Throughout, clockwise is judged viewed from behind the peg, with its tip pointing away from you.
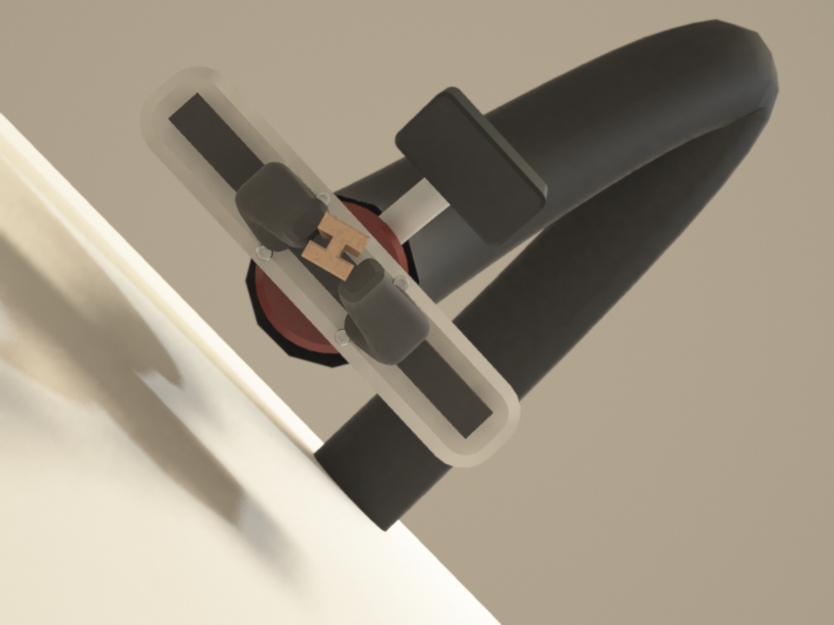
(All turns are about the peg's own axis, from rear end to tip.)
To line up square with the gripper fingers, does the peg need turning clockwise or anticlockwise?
anticlockwise
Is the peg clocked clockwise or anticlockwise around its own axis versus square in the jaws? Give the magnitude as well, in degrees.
17 degrees clockwise
